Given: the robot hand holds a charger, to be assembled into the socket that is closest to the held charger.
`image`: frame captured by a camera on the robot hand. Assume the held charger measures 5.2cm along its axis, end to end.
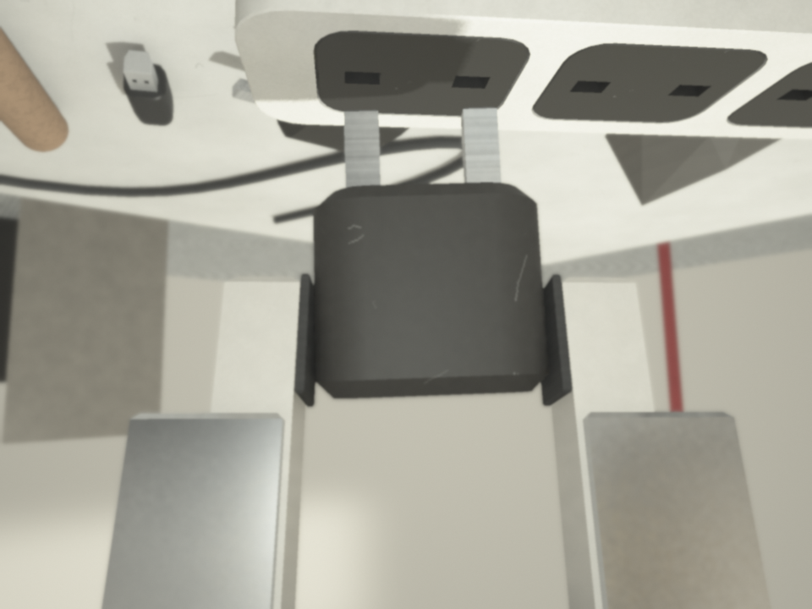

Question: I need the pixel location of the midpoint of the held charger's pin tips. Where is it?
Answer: (420, 112)
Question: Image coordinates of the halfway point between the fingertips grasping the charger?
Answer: (429, 287)
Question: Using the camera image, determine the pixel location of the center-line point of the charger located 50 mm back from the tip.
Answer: (431, 380)
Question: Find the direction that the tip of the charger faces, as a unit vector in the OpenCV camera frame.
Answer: [-0.04, -0.99, 0.14]
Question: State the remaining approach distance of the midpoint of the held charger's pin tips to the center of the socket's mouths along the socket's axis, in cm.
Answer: 1.02 cm
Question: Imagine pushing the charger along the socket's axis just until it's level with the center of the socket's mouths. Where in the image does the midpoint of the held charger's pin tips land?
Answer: (419, 61)
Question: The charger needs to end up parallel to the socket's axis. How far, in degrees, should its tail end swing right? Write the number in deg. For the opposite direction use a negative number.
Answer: -1
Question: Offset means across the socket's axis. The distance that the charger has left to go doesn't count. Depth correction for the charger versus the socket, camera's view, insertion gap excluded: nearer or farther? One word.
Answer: farther
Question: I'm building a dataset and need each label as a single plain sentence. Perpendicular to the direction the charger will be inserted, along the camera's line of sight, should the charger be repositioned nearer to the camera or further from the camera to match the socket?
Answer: It should be repositioned further from the camera.
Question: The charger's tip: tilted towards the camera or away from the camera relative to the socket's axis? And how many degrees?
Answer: 0°
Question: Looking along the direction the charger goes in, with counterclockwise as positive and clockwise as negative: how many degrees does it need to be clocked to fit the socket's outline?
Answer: -5°
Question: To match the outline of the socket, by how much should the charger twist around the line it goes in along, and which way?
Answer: Clockwise, 5°.
